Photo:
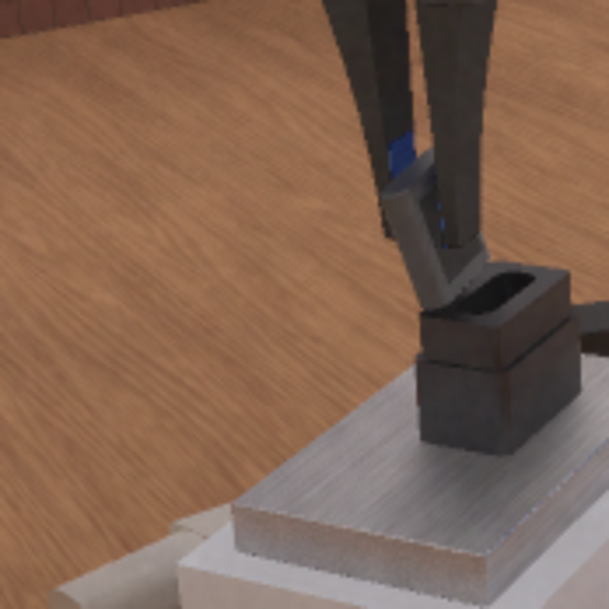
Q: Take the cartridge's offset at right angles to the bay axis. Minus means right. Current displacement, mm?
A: 10 mm
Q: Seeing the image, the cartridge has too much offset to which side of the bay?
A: The left
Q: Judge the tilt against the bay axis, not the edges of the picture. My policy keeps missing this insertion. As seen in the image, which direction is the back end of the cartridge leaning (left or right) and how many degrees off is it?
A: Left, 15 degrees
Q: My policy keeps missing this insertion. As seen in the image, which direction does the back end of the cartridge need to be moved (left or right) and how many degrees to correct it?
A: Right, 15 degrees
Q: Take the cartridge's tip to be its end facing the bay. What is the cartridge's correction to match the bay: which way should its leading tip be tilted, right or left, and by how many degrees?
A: Left, 15 degrees
